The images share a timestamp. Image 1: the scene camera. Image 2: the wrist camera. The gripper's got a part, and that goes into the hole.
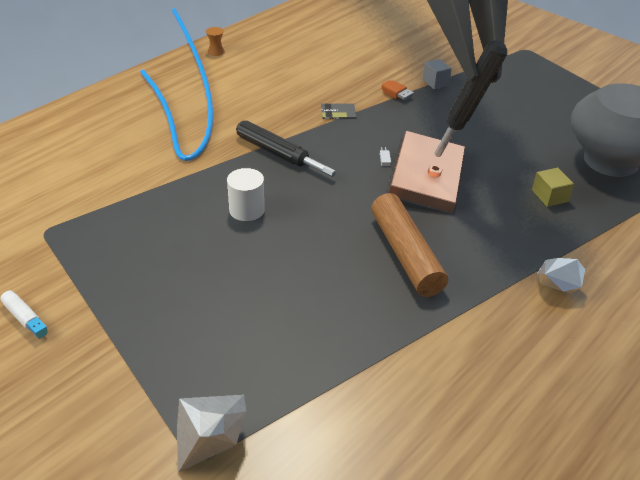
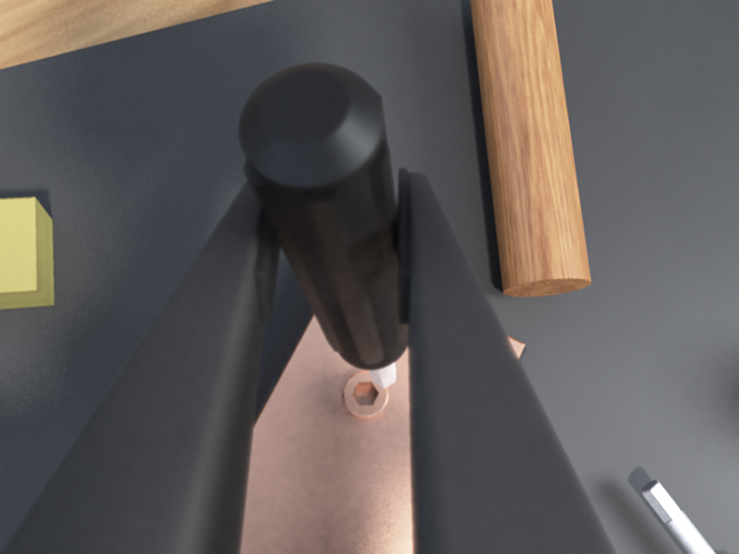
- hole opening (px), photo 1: (435, 168)
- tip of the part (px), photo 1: (437, 155)
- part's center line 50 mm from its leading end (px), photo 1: (464, 107)
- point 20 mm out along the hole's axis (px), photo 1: (442, 149)
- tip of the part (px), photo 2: (384, 375)
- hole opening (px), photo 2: (365, 393)
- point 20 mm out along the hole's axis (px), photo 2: (369, 380)
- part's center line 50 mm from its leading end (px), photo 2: (363, 303)
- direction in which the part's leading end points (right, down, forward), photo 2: [0.09, 0.37, 0.93]
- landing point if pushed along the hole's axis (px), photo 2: (380, 386)
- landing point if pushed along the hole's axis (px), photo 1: (432, 169)
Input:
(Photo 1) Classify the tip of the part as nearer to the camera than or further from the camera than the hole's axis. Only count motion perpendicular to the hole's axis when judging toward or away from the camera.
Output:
nearer
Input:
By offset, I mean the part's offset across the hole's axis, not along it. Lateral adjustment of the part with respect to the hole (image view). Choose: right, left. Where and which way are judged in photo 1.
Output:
Right
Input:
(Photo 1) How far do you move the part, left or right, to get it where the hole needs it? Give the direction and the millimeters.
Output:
2.2 mm right
